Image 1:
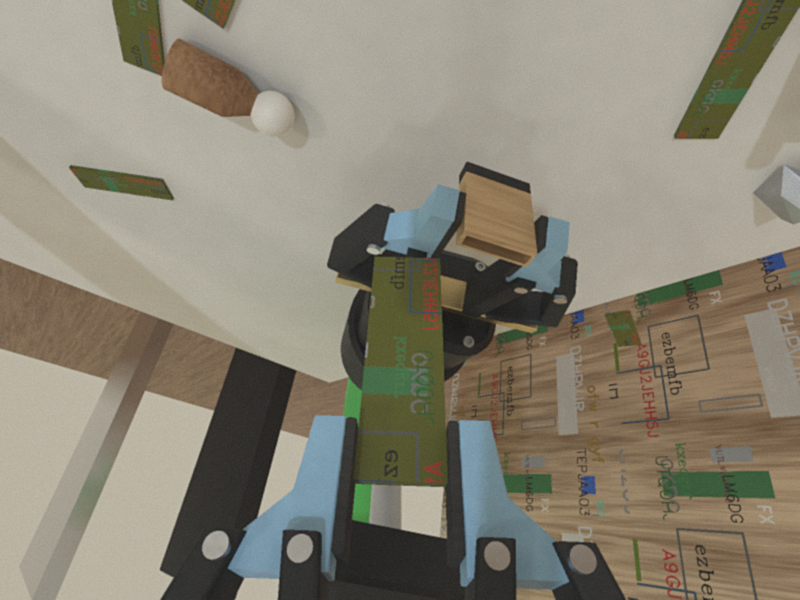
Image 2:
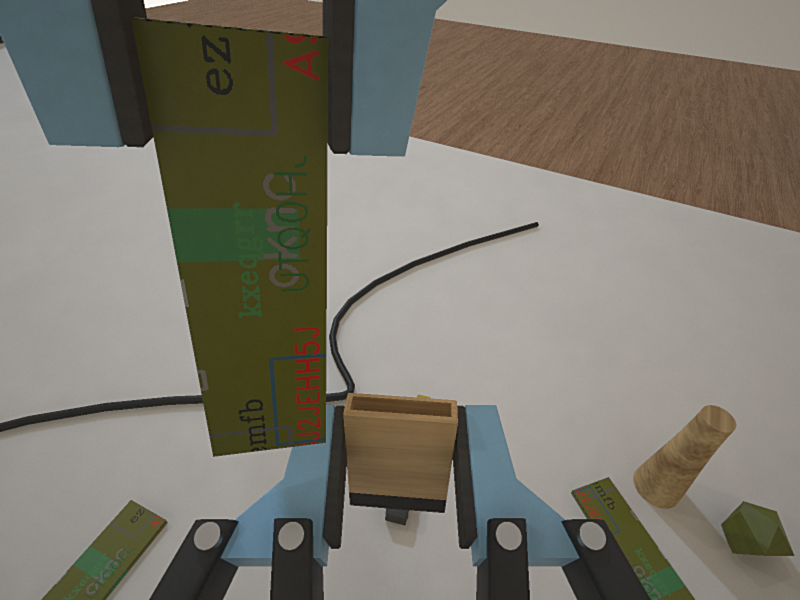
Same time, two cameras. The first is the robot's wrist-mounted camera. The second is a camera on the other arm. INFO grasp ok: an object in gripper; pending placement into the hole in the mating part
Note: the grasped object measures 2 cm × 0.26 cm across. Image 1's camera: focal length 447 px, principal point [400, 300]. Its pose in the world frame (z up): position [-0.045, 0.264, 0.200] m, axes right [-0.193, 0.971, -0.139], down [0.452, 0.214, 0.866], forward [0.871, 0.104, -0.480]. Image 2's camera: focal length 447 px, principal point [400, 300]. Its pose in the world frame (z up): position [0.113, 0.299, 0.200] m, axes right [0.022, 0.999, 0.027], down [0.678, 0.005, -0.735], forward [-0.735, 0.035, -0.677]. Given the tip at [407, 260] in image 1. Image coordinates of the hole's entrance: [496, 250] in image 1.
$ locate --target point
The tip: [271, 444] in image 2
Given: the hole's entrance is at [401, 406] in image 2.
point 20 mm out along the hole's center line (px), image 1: [498, 303]
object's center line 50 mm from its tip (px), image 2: [248, 178]
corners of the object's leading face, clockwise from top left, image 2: [214, 446], [324, 432], [325, 443], [213, 457]
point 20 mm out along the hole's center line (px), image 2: [403, 331]
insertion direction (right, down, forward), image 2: [-0.02, 0.83, 0.56]
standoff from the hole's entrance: 2 mm
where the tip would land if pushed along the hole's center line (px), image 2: [272, 451]
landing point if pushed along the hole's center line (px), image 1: [407, 255]

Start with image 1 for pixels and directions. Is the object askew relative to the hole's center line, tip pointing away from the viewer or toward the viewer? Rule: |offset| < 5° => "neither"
neither

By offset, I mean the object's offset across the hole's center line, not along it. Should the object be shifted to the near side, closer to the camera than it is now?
Yes

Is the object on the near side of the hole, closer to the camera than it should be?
No

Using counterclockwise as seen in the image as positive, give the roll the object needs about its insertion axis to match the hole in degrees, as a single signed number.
-17.6

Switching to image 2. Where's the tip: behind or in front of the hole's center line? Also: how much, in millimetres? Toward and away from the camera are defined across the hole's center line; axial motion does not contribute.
in front, 7 mm

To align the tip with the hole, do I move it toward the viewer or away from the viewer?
away
